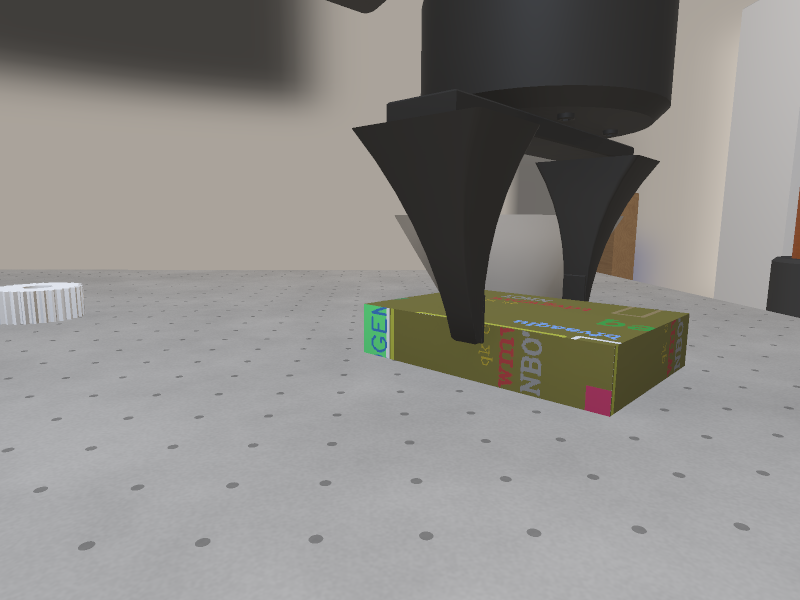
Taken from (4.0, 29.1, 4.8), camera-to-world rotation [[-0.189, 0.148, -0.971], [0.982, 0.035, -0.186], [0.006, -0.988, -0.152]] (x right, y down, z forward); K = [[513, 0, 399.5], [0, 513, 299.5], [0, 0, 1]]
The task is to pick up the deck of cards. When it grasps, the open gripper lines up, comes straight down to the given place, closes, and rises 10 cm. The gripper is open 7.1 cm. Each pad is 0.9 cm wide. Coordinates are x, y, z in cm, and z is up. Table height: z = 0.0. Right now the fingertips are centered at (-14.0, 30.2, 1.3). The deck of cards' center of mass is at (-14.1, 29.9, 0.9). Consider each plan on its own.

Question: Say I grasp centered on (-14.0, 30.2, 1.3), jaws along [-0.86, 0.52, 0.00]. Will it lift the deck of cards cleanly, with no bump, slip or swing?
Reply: Yes

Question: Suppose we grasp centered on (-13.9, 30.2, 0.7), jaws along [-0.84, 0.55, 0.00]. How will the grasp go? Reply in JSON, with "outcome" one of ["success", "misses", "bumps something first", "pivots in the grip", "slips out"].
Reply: {"outcome": "success"}

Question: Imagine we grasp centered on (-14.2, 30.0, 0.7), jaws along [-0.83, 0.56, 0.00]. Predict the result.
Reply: It's held firmly, and lifts cleanly.

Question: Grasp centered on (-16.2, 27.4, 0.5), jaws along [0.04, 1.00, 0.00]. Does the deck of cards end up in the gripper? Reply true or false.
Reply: false
